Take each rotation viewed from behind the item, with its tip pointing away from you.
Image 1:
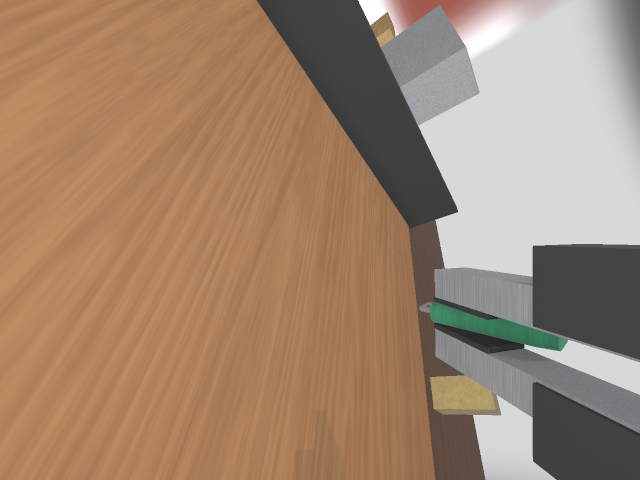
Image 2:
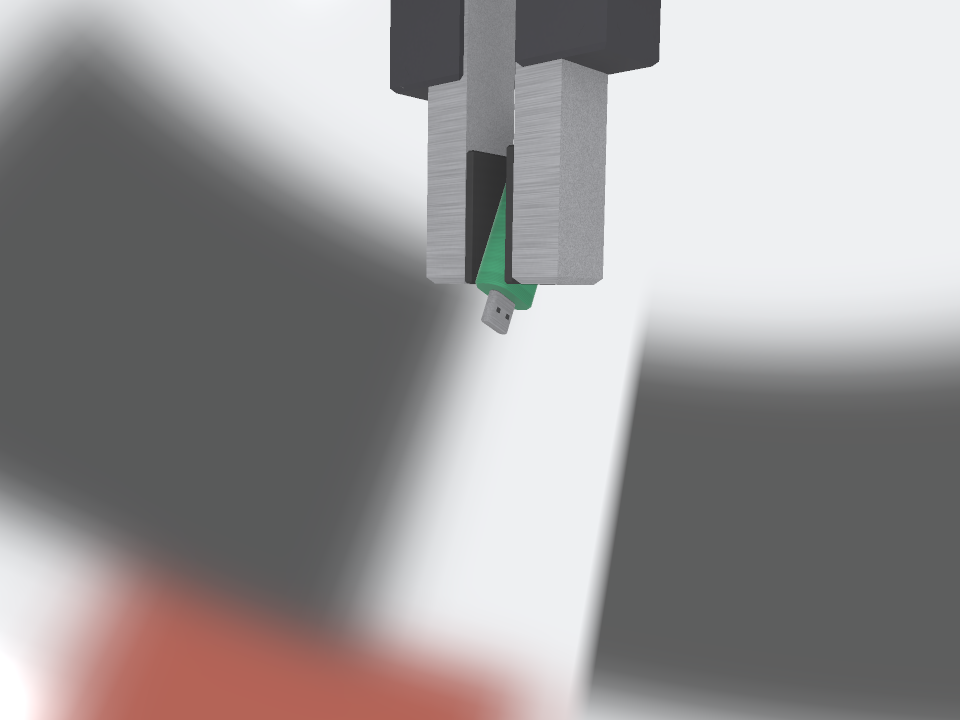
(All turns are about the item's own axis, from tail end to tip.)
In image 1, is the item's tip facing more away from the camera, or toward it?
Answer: away
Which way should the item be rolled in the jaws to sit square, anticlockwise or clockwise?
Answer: clockwise
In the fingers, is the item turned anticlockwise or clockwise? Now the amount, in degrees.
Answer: anticlockwise, 6°
